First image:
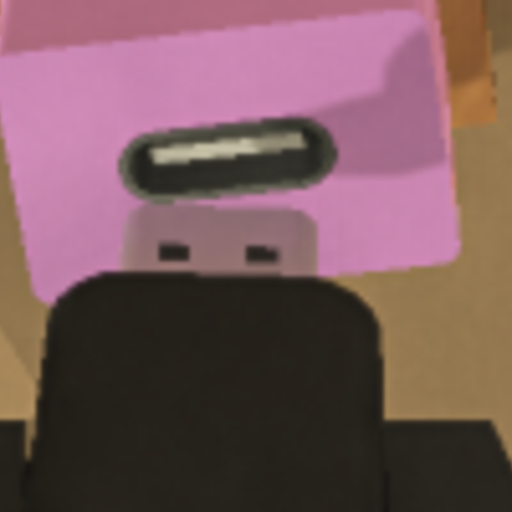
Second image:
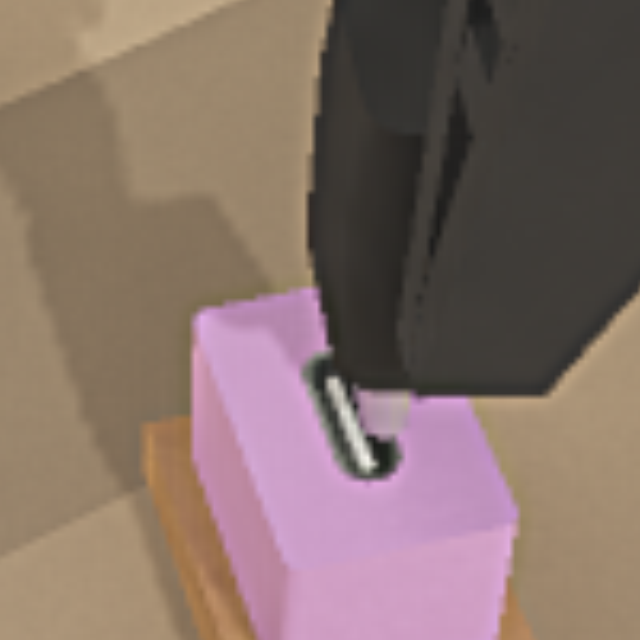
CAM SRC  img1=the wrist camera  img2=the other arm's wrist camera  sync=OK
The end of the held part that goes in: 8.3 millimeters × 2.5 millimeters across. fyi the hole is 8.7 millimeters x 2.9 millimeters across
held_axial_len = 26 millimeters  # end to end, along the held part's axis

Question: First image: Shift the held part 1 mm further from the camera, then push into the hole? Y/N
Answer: No. That move goes the wrong way. Turn the held part 8.4 degrees anticlockwise, as seen from its back end. Move the held part 1 mm nearer to the camera. Then guide it straight in.

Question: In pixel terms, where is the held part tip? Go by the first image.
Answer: (221, 227)

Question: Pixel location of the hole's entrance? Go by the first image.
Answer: (227, 160)

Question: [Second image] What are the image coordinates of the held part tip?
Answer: (373, 380)

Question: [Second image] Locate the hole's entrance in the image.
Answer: (351, 414)

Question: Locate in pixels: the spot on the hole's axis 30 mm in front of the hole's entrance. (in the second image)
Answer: (387, 23)

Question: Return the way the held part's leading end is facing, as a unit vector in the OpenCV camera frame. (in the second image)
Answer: [0.04, 0.63, 0.78]

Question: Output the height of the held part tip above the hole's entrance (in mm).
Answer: 3

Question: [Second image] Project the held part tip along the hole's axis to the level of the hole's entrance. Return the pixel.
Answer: (370, 415)

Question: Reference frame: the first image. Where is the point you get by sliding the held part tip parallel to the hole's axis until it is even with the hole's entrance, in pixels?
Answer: (222, 179)
